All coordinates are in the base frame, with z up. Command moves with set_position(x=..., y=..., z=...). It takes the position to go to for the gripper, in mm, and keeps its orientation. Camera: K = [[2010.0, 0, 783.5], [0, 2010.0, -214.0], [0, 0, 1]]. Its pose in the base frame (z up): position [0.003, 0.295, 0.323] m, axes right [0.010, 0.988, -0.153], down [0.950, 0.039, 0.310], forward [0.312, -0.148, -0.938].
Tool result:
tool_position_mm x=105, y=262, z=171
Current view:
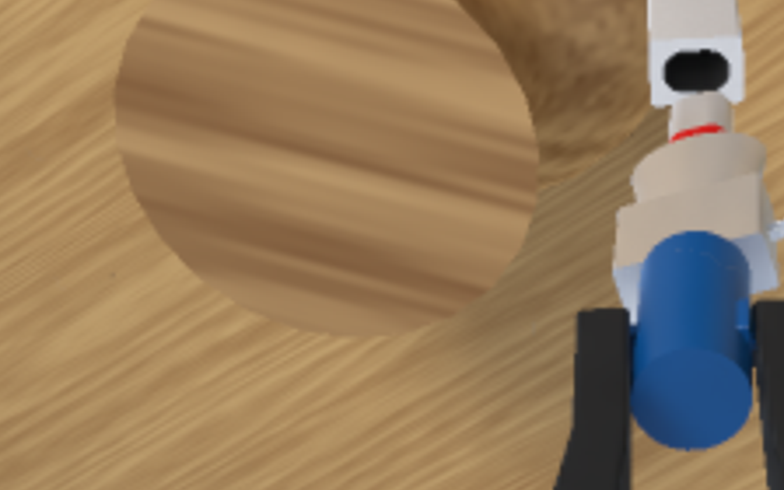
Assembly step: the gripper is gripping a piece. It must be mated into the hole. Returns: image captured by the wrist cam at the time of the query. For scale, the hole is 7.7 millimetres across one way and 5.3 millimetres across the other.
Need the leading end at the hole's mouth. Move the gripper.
set_position(x=105, y=260, z=162)

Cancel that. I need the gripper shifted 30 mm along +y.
set_position(x=105, y=292, z=171)
